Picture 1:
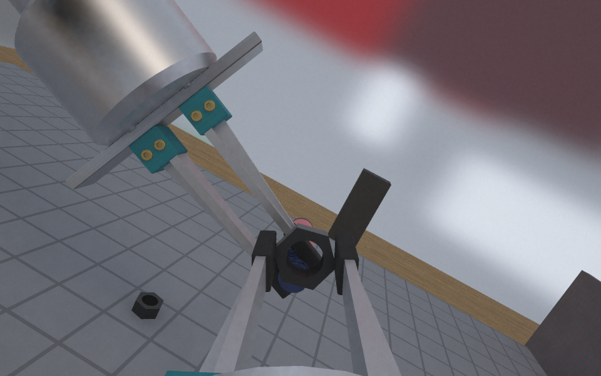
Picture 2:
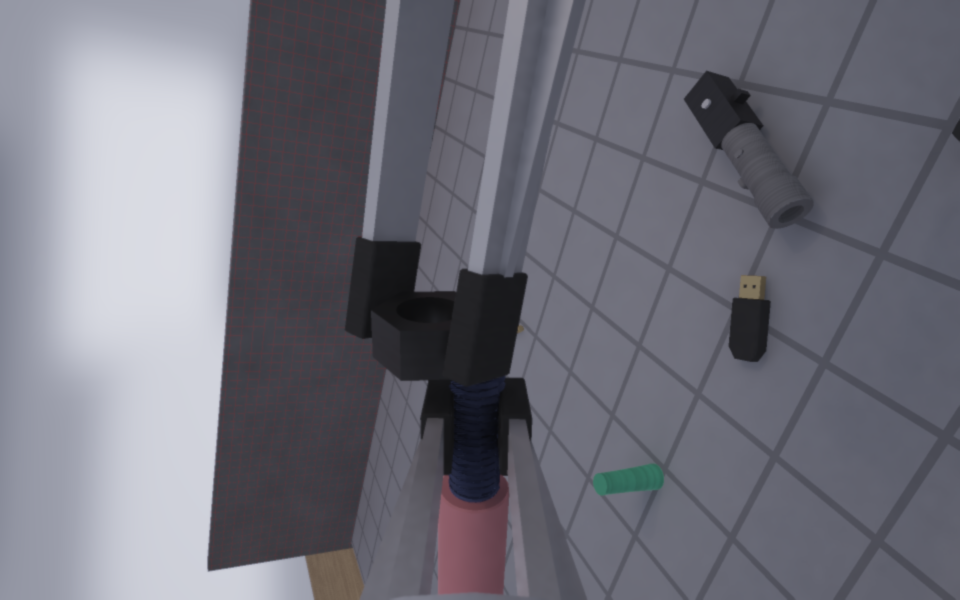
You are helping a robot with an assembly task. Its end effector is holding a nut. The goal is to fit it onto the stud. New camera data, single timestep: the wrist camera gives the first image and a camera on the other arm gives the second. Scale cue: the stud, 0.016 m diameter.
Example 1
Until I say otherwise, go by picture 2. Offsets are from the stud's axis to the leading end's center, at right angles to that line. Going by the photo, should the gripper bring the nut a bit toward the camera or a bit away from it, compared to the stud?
A bit away from the camera, 7 mm.
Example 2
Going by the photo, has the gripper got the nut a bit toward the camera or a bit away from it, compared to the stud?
A bit toward the camera, 7 mm.
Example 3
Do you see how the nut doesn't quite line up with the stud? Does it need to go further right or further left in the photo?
It needs to go further right.
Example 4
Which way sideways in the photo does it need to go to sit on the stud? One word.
right
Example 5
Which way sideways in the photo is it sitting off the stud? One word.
left
